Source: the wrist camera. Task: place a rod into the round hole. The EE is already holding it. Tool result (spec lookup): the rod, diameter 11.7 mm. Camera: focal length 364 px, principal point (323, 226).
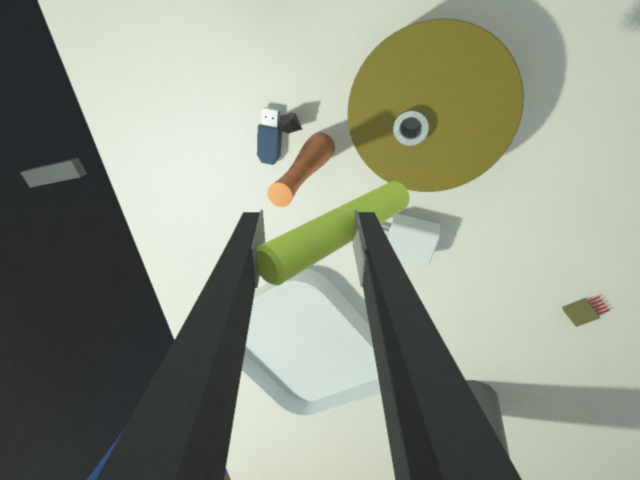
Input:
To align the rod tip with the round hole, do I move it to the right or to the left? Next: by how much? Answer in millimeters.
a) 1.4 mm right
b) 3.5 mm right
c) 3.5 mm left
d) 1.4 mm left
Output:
a
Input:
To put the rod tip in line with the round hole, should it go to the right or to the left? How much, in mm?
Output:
1.4 mm right
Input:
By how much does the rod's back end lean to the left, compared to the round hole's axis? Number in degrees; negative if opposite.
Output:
28
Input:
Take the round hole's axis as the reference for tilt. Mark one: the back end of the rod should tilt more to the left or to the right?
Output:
right
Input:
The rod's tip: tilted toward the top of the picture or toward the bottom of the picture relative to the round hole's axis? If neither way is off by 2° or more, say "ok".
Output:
ok
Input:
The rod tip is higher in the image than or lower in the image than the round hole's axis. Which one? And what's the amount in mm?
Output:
3.9 mm lower
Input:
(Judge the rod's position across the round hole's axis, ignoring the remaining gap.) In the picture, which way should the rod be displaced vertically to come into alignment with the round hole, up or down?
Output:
Up
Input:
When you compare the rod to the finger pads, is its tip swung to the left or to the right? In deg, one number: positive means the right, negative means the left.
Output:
44
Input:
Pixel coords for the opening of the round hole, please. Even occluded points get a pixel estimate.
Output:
(410, 128)
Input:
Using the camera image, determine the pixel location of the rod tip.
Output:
(397, 195)
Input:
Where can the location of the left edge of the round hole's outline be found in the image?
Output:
(400, 128)
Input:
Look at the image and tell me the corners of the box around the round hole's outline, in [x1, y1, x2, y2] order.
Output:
[400, 118, 421, 139]
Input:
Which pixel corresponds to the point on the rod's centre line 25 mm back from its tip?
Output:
(357, 217)
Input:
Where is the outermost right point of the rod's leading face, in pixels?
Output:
(408, 198)
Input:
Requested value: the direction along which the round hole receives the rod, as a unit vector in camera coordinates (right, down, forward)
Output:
[0.24, -0.48, 0.85]
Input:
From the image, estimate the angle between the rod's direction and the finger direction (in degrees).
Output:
44
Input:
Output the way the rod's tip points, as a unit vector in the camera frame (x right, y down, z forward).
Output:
[0.66, -0.35, 0.66]
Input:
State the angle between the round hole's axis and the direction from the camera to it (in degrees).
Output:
14
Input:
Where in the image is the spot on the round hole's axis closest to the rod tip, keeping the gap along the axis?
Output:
(402, 186)
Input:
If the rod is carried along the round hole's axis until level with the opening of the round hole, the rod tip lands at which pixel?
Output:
(407, 135)
